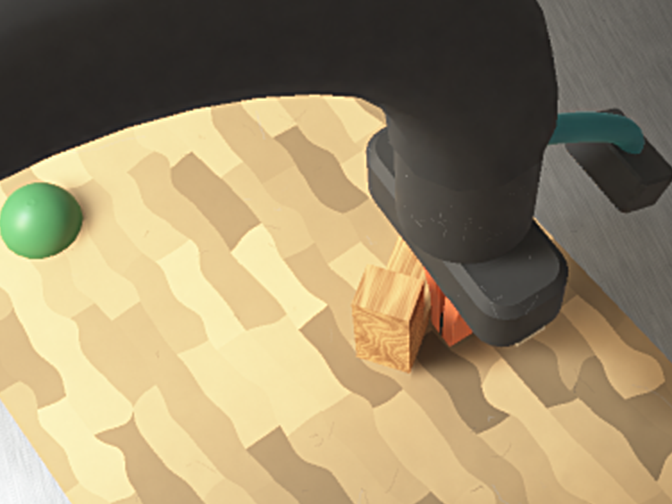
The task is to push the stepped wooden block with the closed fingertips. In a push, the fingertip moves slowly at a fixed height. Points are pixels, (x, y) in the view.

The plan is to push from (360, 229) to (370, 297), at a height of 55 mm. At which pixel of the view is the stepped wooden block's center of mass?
(398, 304)

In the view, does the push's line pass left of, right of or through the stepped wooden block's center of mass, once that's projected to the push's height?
Left of it

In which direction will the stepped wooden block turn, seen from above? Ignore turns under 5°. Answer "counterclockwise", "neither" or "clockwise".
counterclockwise
